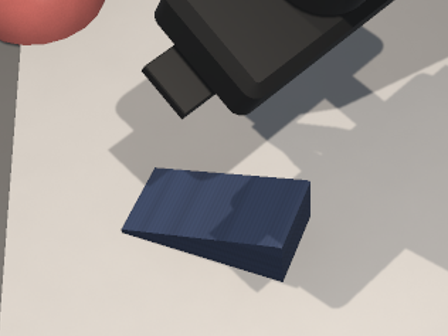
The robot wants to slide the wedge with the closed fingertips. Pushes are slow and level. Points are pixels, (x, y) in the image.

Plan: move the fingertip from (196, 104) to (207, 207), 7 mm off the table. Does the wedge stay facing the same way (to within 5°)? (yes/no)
no
